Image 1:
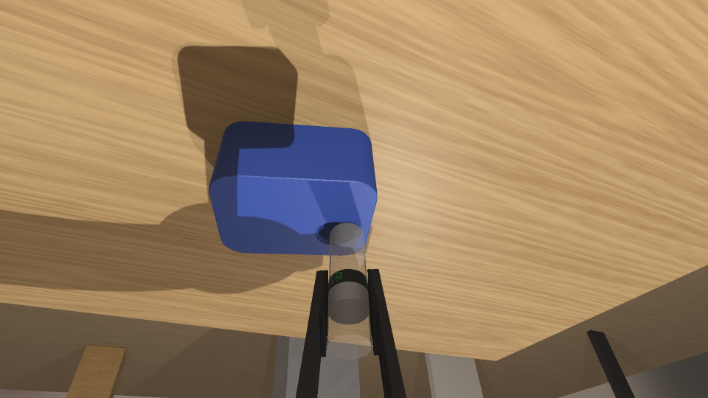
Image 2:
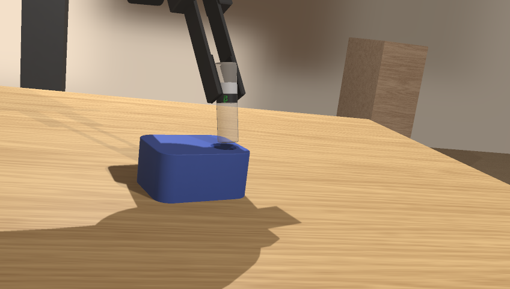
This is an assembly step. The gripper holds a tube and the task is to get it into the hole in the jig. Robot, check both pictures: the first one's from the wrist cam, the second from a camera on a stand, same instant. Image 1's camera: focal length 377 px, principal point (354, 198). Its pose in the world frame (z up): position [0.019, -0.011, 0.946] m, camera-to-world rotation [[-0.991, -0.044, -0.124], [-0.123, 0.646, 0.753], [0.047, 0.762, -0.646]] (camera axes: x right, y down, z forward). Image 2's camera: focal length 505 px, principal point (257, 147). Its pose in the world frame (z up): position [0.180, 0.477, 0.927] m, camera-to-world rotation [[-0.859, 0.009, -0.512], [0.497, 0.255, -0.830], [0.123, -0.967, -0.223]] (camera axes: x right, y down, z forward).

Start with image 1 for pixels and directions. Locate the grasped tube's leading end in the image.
(346, 234)
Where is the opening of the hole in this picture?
(335, 233)
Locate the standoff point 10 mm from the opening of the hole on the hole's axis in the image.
(335, 250)
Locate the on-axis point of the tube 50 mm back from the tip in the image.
(349, 321)
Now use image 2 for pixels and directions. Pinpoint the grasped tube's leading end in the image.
(228, 142)
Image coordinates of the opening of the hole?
(223, 146)
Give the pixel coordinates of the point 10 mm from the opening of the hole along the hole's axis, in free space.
(224, 133)
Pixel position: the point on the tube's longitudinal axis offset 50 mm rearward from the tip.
(226, 77)
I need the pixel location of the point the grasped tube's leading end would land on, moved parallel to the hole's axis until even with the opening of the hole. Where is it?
(227, 145)
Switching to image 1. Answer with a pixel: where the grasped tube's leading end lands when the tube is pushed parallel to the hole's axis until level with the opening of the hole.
(346, 230)
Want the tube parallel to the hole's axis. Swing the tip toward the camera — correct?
Yes
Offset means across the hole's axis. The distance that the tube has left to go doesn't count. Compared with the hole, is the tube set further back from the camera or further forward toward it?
Further forward
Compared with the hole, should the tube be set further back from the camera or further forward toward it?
Further back
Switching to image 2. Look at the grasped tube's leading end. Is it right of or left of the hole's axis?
Right
